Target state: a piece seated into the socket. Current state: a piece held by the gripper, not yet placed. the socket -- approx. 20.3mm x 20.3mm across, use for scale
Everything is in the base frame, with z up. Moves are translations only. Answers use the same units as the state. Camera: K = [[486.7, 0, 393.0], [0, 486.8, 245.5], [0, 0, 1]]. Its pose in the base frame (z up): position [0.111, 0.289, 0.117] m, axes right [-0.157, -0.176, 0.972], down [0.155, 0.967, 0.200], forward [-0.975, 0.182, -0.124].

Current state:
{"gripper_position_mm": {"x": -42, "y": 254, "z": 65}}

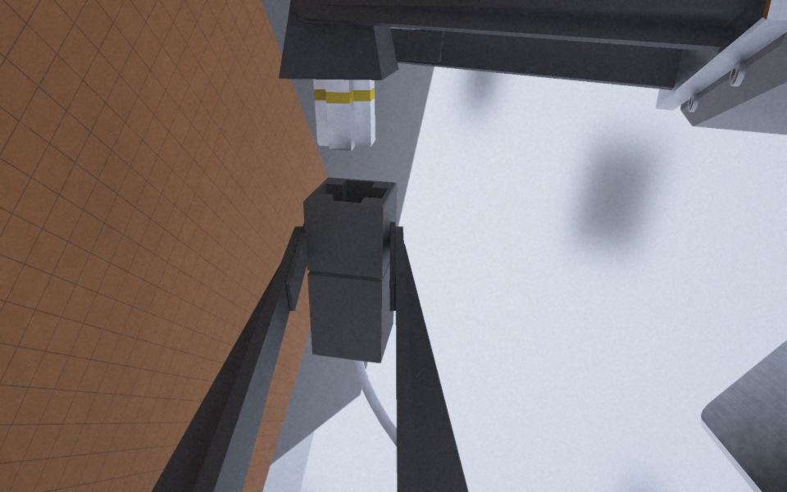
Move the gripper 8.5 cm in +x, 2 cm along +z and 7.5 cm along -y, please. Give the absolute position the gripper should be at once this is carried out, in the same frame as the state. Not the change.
{"x": 43, "y": 179, "z": 85}
